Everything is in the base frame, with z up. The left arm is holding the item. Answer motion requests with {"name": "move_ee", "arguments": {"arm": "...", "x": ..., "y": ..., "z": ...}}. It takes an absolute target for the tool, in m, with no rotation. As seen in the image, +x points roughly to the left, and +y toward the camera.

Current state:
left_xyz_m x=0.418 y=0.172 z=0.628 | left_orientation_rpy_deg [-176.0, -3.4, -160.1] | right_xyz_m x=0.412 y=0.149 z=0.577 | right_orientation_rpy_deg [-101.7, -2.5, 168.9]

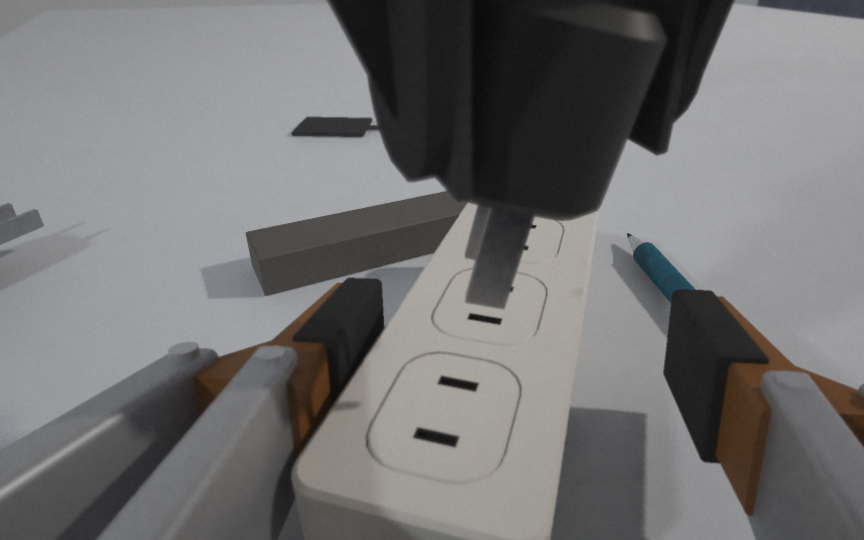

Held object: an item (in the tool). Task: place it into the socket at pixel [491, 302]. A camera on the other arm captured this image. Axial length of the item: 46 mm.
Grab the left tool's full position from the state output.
x=0.418 y=0.172 z=0.628
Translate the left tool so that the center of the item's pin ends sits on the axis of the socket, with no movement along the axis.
{"name": "move_ee", "arguments": {"arm": "left", "x": 0.413, "y": 0.150, "z": 0.628}}
